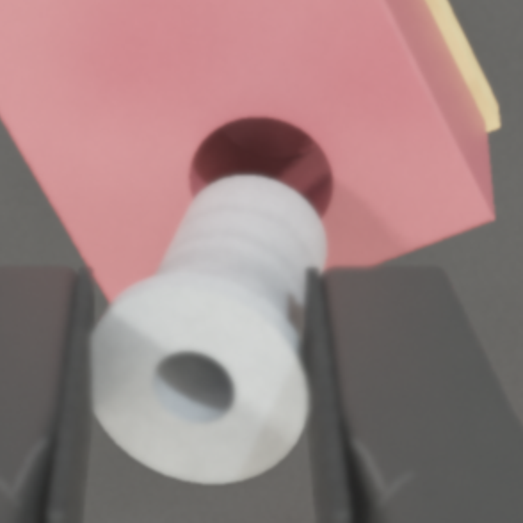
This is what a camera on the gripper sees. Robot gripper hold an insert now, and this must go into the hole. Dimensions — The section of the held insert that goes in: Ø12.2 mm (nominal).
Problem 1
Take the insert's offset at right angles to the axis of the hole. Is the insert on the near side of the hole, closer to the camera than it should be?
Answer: No

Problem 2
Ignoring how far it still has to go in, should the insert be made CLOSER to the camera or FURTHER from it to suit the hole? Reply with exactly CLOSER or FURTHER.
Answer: CLOSER

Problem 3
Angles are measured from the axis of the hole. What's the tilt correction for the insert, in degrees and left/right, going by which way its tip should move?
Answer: 7° left

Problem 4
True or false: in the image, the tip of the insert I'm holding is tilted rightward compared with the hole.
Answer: True
